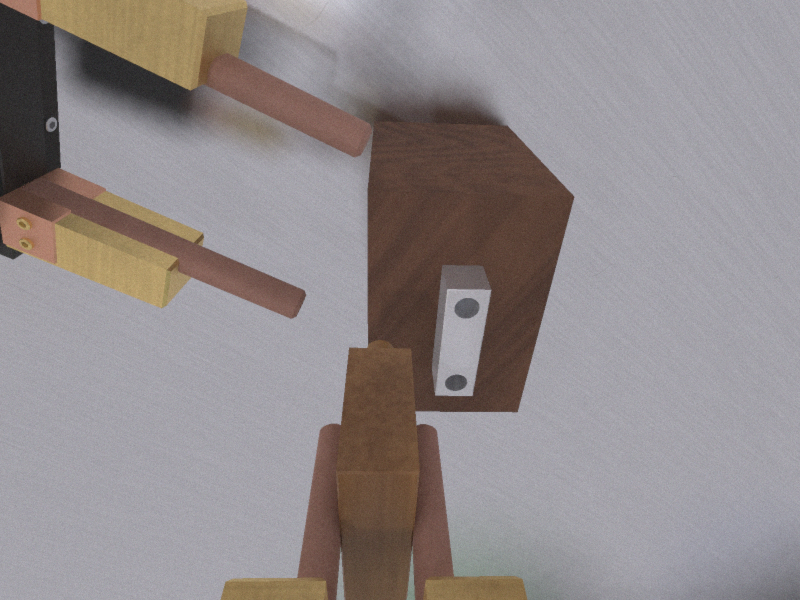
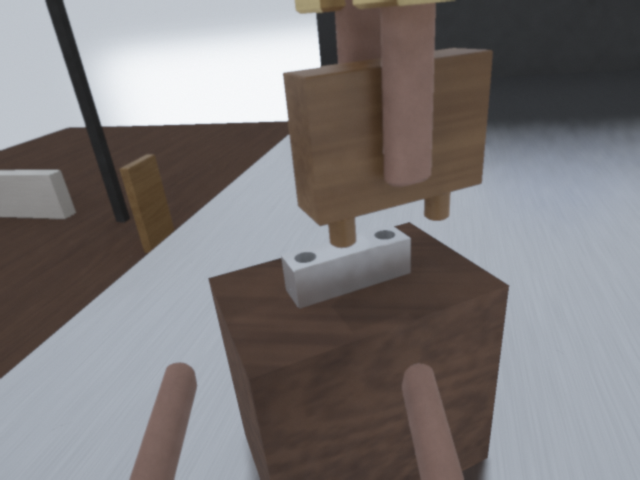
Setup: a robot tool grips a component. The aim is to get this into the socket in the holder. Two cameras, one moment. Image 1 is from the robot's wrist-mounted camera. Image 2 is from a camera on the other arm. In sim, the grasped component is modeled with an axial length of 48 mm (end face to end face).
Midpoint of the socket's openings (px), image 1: (461, 347)
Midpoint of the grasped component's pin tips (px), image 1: (379, 390)
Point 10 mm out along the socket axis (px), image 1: (465, 367)
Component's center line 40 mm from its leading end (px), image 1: (377, 512)
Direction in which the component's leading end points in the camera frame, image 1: [-0.03, -0.56, 0.83]
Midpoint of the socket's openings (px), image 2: (346, 245)
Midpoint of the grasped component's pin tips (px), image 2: (391, 229)
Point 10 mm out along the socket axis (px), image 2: (344, 221)
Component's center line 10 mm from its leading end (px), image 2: (391, 198)
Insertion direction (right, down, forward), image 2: [0.08, 0.89, 0.45]
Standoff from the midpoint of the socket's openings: 17 mm
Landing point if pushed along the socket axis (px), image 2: (392, 277)
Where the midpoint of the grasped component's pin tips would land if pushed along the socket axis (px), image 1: (380, 353)

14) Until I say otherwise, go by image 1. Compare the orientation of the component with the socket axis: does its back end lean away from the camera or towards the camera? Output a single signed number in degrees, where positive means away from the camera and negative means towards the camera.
0

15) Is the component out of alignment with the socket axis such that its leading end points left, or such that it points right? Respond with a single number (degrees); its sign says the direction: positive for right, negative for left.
0

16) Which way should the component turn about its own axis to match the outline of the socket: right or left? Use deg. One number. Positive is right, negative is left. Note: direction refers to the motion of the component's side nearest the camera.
0
